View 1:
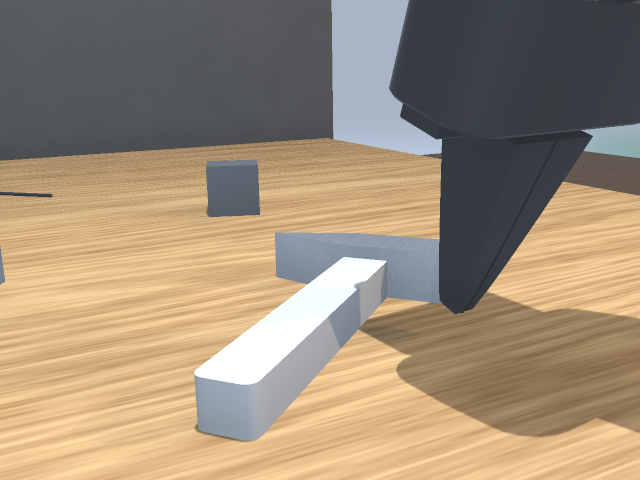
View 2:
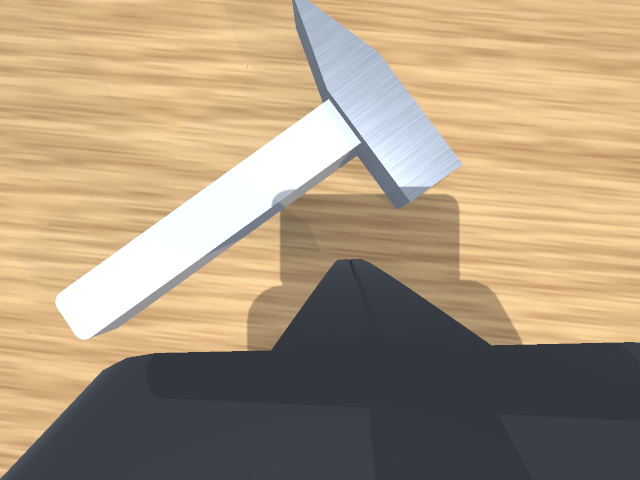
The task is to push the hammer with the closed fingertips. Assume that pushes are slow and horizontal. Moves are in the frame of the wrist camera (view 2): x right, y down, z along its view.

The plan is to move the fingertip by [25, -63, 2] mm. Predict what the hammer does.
It slides, and turns counterclockwise by about 25° (seen from above).
